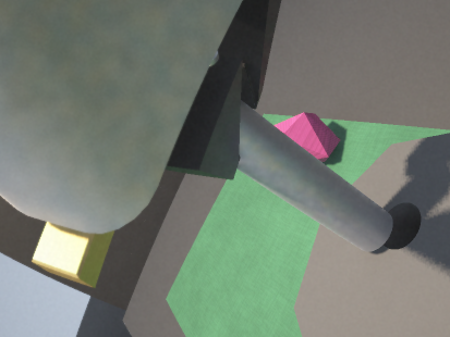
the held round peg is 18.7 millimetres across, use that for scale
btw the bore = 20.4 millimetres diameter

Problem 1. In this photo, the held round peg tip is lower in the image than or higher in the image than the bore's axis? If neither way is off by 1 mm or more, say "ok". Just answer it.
lower
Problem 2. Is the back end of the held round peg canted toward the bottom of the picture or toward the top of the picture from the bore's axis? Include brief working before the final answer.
Tip at (374, 230)
50 mm back along its center line: (282, 166)
If it were straight, that would be at (280, 175)
The difference has a component of 9.1 px toward the top of the picture
At about 2.94 px/mm, that's 9.1 / 2.94 = 3.1 mm
Its back end leans asin(3.1 / 50) = 4° that way, so its tip points toward the bottom of the picture
=> up
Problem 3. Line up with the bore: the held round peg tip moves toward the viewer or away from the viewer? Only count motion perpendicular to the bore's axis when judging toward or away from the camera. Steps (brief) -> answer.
Tip at (374, 230), bore at (399, 225)
Gap along the axis ≈ 3.3 mm
Pushed straight in, it lands at (379, 233)
Its miss has a component of 13.2 px away from the viewer
Scale that way ≈ 1.74 px/mm
Offset = 13.2 / 1.74 = 7.6 mm
=> toward
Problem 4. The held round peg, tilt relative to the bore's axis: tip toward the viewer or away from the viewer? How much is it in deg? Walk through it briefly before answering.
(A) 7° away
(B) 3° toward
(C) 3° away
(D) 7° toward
Tip at (374, 230)
50 mm back along its center line: (282, 166)
If it were straight, that would be at (280, 175)
The difference has a component of 3.2 px away from the viewer
At about 1.39 px/mm, that's 3.2 / 1.39 = 2.3 mm
Its back end leans asin(2.3 / 50) = 3° that way, so its tip points toward the viewer
=> B
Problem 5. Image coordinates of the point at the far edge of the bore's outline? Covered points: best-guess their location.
(384, 217)
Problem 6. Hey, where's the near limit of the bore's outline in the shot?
(416, 234)
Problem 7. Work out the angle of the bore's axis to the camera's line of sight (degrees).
44°
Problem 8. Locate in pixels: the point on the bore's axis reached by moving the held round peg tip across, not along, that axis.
(394, 222)
